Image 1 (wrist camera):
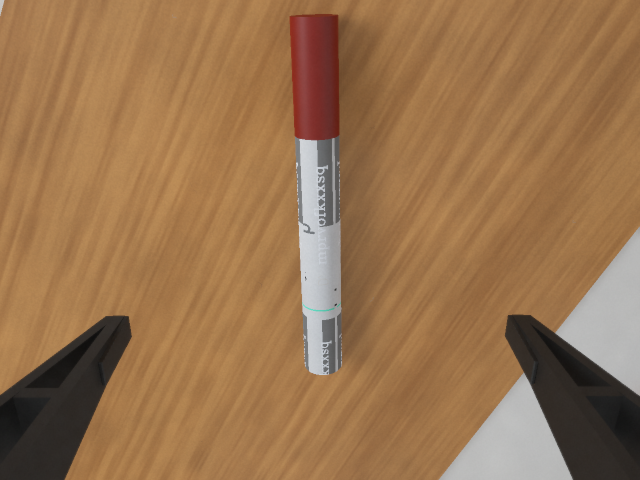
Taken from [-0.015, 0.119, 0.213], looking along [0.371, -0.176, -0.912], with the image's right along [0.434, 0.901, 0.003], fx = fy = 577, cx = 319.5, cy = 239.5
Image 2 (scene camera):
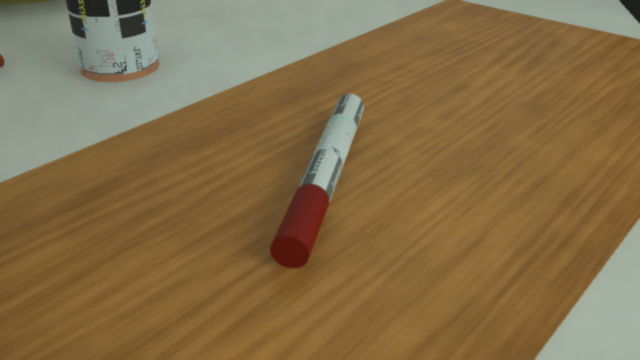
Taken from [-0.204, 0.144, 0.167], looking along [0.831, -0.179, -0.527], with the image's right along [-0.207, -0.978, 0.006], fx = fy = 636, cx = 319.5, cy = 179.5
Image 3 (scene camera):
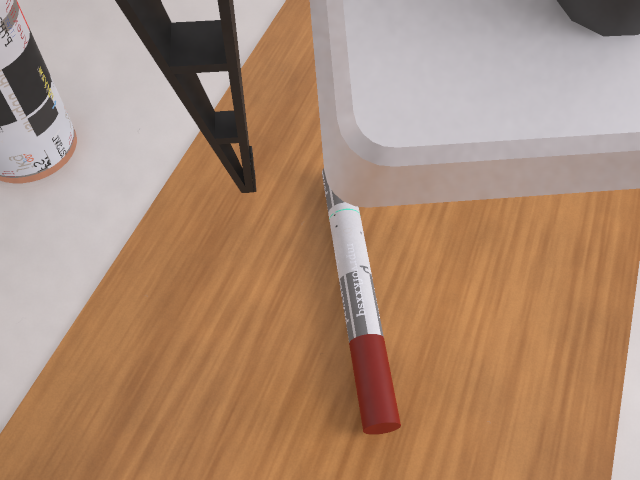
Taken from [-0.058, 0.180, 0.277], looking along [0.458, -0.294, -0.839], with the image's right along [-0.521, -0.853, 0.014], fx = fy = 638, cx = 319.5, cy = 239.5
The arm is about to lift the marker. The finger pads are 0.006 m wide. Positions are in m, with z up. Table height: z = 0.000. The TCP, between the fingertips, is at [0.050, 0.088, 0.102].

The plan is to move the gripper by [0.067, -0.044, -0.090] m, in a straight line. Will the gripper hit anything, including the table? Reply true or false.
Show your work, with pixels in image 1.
Path of the gripper's tip: [318, 325] to [293, 369]
Height above the table: 0.102 m to 0.012 m
Nothing is in the way.
Answer: false

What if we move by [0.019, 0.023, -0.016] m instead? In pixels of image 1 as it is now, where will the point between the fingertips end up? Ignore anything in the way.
[429, 314]

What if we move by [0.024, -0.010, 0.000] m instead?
[324, 415]

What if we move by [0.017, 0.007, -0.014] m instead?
[372, 335]

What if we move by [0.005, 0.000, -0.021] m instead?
[326, 295]

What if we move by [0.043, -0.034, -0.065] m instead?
[285, 352]

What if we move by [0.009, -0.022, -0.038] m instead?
[263, 306]

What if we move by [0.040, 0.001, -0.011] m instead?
[384, 415]
